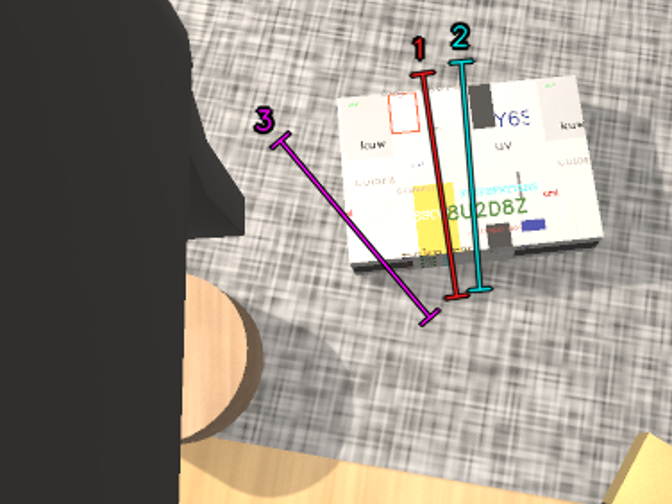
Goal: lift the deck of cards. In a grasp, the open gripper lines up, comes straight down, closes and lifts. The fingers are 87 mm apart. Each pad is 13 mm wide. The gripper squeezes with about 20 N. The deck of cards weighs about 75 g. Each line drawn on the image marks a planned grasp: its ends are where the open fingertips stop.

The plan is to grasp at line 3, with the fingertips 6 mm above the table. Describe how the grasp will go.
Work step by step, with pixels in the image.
Open fingertips: (280, 140) and (429, 317)
Way in: clear.
The fingers overlap it by 12 mm from their tips.
They meet a corner or a slope.
That's too steep for friction to hold.
Answer: It slips out as the fingers close.
